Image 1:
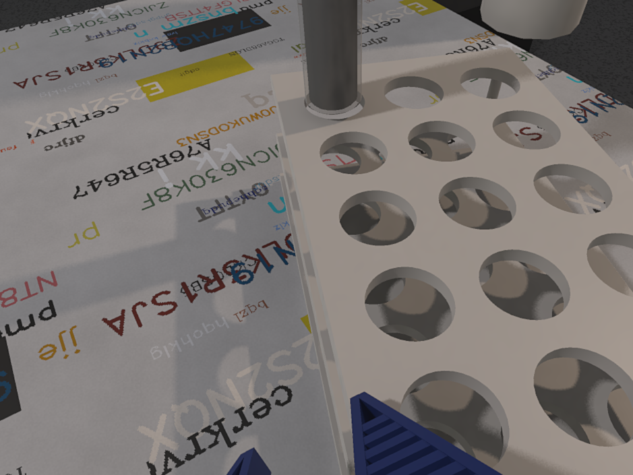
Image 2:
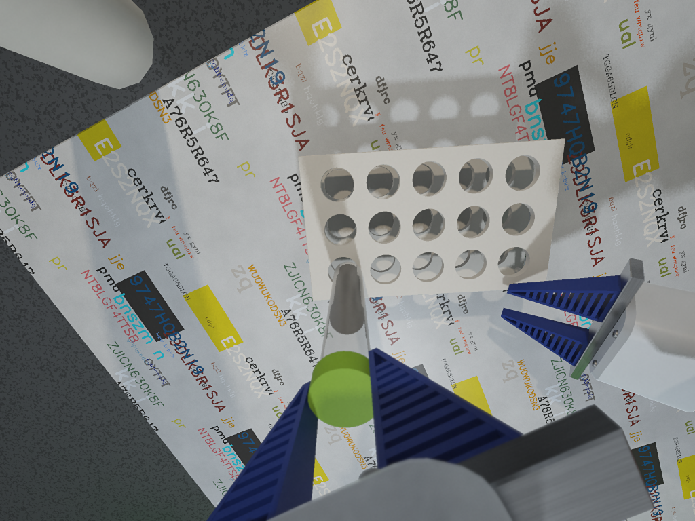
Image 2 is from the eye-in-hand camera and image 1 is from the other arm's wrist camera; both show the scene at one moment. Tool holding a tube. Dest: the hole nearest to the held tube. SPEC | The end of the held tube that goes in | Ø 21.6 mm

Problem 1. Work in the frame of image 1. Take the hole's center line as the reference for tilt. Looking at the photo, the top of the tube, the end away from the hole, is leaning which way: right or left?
left
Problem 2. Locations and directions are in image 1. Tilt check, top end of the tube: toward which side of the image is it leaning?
Left
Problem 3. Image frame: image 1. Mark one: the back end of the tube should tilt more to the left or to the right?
right
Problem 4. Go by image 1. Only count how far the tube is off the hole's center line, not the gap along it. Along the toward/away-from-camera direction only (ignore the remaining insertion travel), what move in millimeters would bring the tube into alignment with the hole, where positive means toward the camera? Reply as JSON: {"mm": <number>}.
{"mm": -4}
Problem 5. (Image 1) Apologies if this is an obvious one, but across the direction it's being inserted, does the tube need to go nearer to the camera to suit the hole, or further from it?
further
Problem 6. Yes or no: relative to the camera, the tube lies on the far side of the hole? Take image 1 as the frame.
No
